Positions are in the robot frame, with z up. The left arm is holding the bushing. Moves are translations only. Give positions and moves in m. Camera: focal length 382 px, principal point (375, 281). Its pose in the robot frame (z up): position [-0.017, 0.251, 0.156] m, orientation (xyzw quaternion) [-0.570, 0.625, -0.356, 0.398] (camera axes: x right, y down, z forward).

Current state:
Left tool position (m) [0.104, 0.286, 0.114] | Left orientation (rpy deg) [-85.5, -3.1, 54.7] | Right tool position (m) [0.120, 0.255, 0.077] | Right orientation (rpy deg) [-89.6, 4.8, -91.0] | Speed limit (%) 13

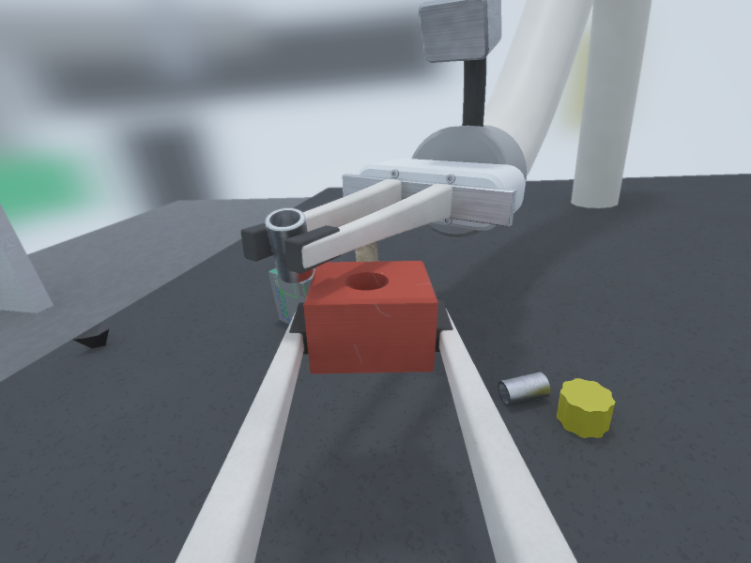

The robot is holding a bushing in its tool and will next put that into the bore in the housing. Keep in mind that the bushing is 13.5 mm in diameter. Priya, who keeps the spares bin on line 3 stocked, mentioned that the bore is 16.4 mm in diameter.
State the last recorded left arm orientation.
[-85.5, -3.1, 54.7]

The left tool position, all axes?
[0.104, 0.286, 0.114]

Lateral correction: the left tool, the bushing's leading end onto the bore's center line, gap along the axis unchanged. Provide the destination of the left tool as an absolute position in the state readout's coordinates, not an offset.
[0.099, 0.259, 0.112]
